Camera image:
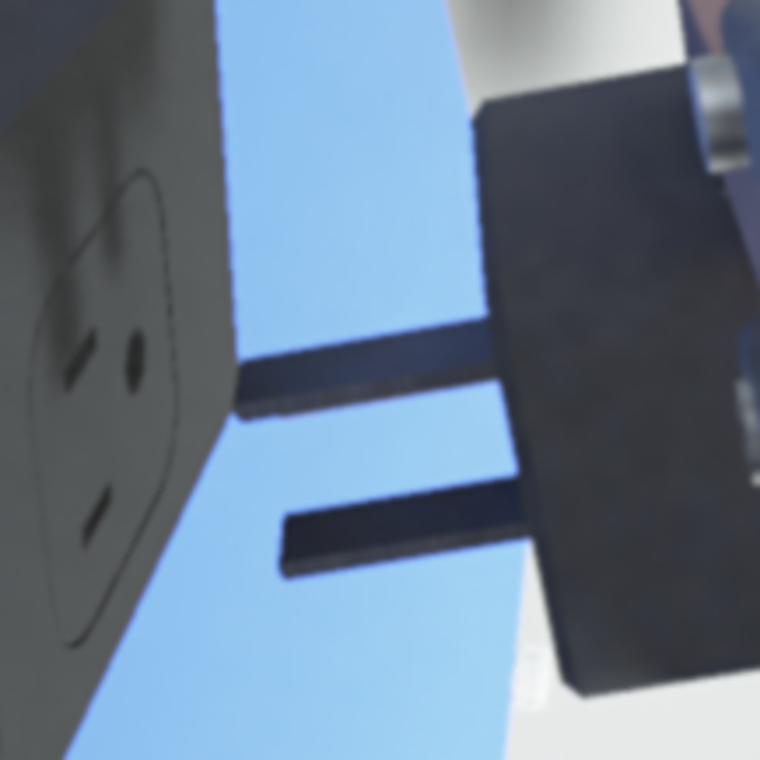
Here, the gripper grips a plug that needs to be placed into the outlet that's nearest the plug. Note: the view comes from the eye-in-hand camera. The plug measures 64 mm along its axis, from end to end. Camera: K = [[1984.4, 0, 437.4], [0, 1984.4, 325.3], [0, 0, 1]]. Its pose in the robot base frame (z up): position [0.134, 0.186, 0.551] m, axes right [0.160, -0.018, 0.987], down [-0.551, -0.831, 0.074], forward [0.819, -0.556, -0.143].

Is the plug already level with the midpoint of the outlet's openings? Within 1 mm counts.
no
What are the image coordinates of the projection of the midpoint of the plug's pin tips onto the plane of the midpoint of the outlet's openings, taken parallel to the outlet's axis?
[103, 418]
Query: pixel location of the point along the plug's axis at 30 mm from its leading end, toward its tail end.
[688, 358]
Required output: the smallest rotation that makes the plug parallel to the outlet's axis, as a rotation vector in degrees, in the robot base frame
[10, -11, 0]
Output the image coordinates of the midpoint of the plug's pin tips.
[263, 431]
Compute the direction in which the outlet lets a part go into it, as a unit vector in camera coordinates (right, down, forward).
[-0.99, -0.07, 0.14]
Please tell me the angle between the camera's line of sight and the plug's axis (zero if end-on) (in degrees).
80°
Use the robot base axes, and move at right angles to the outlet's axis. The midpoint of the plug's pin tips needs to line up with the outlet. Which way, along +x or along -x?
+x
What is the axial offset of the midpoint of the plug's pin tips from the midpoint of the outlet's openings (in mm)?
12 mm
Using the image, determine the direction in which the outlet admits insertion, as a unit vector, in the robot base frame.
[0.00, 0.00, -1.00]
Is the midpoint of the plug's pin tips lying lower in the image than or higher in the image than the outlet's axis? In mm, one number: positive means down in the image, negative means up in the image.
1
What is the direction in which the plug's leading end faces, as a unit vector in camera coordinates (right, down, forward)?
[-0.98, 0.17, 0.08]
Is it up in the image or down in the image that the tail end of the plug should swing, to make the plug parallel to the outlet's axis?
down
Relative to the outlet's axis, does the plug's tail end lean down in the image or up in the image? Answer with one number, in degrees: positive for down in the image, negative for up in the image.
-14
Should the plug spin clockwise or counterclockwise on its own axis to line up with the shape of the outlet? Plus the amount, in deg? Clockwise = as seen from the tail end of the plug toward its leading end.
0°
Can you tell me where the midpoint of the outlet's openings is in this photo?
[111, 401]
